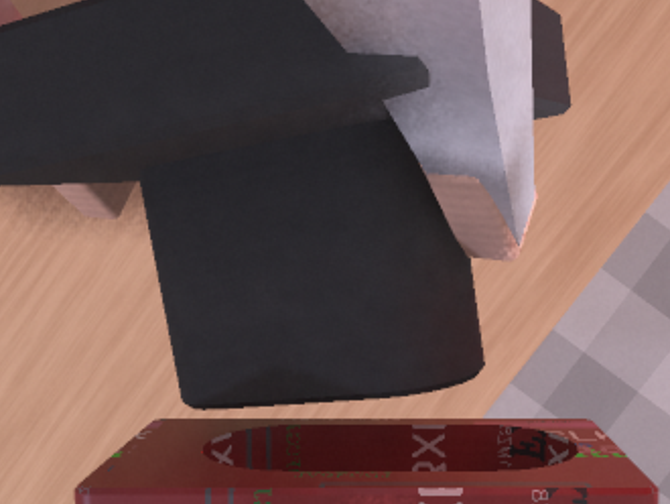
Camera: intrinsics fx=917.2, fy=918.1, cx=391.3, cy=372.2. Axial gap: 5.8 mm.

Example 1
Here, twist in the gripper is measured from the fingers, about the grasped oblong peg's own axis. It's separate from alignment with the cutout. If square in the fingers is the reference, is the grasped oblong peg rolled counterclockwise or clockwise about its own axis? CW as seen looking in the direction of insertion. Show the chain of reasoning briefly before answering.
Across its leading end, its midline runs from [203, 397] to [473, 377]
Square in the fingers, that would run from [209, 395] to [469, 380]
So it's rolled about 4° counterclockwise
=> Counterclockwise
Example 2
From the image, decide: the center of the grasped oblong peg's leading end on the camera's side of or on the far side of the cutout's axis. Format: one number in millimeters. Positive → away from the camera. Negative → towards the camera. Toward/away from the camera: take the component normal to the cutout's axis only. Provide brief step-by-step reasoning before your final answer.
Leading end at [329, 388], cutout at [390, 445]
Gap along the axis ≈ 5.8 mm
Pushed straight in, it lands at [329, 433]
Its miss has a component of 12.5 px away from the camera
Scale that way ≈ 1.93 px/mm
Offset = 12.5 / 1.93 = 6.5 mm
=> 6.5
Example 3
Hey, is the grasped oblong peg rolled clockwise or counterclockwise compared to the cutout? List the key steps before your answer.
Across its leading end, its midline runs from [203, 397] to [473, 377]
Matched to the cutout, that would run from [179, 410] to [480, 365]
So it's rolled about 23° clockwise
=> Clockwise
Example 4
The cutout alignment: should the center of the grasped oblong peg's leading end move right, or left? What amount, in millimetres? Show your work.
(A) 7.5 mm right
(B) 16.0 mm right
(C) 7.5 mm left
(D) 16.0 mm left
Leading end at [329, 388], cutout at [390, 445]
Gap along the axis ≈ 5.8 mm
Pushed straight in, it lands at [329, 433]
Its miss has a component of 60.6 px left
Scale that way ≈ 8.1 px/mm
Offset = 60.6 / 8.1 = 7.5 mm
=> A
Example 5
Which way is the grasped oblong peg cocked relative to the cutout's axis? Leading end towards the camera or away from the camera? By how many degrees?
1° towards
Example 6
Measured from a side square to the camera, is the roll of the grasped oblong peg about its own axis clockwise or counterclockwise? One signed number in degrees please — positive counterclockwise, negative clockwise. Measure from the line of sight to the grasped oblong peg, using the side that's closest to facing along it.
-29
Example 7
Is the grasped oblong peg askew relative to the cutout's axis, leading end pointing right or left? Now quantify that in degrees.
9° right
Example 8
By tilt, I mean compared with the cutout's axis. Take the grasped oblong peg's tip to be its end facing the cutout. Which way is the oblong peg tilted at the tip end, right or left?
Right
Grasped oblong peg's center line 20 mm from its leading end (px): [302, 229]
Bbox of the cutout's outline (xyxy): [202, 424, 577, 471]
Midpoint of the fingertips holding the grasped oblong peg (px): [287, 206]
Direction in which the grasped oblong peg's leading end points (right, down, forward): [0.15, 0.98, 0.16]
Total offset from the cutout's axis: 9.9 mm
